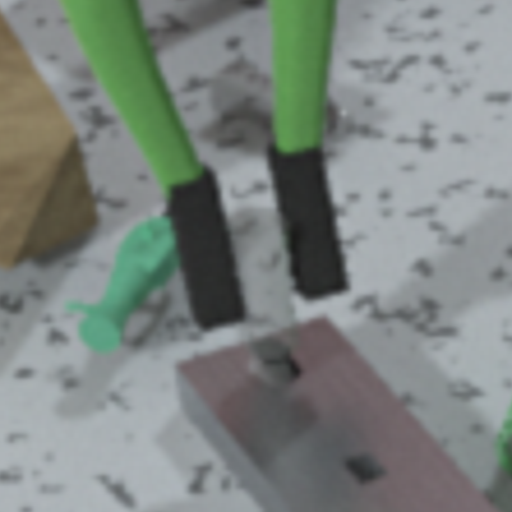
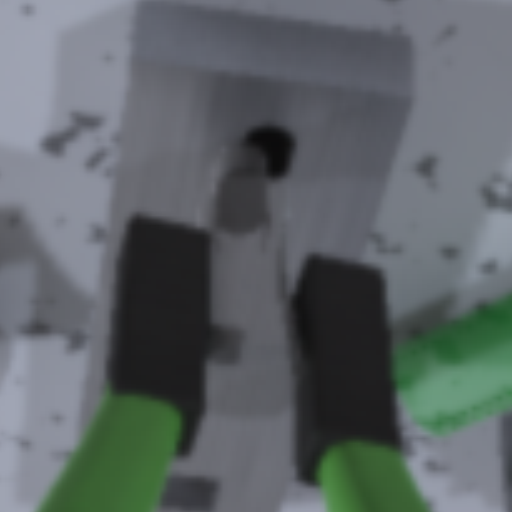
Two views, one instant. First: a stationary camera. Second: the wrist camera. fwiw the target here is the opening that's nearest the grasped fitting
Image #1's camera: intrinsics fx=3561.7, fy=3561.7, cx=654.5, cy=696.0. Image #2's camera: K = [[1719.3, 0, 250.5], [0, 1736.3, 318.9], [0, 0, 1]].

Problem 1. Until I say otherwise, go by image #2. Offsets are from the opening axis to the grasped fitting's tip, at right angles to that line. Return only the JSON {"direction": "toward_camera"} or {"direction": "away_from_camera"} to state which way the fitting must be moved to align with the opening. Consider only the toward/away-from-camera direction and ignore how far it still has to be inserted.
{"direction": "toward_camera"}
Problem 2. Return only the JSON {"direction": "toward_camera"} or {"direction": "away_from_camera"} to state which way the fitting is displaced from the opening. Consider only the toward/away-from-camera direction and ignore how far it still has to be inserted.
{"direction": "away_from_camera"}
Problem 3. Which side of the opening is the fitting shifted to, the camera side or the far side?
The far side, 2 mm.
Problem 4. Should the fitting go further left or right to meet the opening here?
right
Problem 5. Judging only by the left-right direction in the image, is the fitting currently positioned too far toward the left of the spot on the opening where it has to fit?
Yes
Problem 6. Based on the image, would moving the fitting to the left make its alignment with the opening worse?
Yes
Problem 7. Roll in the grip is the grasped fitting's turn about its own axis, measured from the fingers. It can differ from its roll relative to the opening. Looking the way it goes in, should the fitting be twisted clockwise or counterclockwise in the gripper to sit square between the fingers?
It should be twisted clockwise in the gripper.
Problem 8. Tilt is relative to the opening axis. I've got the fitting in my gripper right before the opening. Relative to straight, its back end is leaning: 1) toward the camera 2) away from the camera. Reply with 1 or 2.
1
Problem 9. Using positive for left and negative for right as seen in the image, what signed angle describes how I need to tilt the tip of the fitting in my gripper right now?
-4°
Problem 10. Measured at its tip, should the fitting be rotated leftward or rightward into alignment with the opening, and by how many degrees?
Rightward, 4°
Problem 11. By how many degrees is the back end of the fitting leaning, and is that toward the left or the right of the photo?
4°, toward the right.
